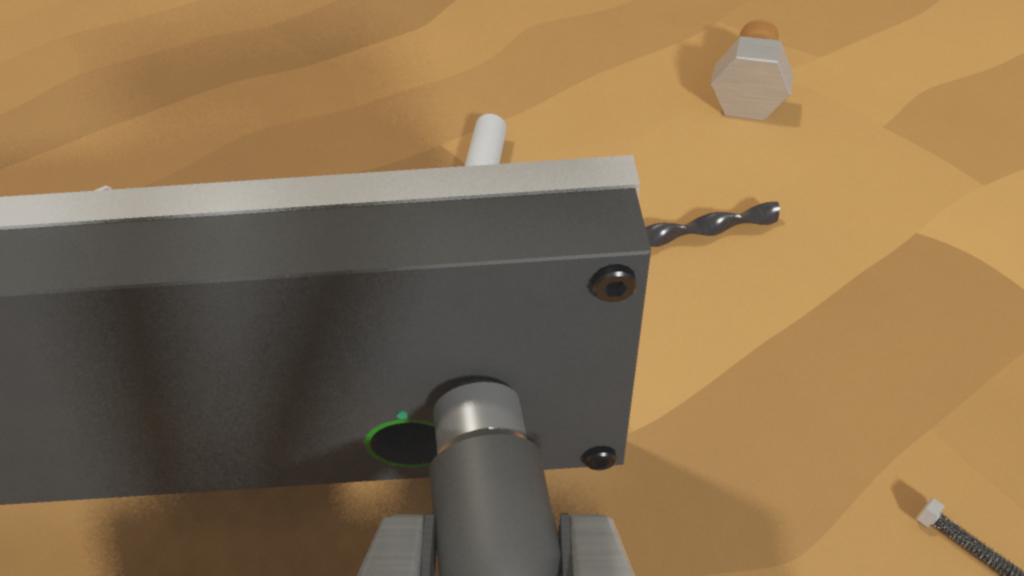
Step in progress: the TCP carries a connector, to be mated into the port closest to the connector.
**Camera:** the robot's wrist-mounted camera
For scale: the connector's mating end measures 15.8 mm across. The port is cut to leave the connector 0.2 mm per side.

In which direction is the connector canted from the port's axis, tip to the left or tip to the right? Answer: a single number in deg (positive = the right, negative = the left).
-6.7

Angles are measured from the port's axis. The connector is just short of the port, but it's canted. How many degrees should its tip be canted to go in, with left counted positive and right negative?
-6.7°

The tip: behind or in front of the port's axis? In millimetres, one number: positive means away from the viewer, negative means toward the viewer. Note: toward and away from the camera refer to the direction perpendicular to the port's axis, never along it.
-18.1

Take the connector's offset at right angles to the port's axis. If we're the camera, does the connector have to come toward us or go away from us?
away from us
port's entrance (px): (410, 444)
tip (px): (475, 396)
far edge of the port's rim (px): (411, 464)
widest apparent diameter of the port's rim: 81 px
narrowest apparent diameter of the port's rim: 42 px
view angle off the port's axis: 59.1°
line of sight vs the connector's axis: 56.3°
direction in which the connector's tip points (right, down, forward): [-0.16, -0.73, 0.66]
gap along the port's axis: 0.8 mm
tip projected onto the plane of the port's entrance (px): (474, 393)
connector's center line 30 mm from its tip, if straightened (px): (477, 556)
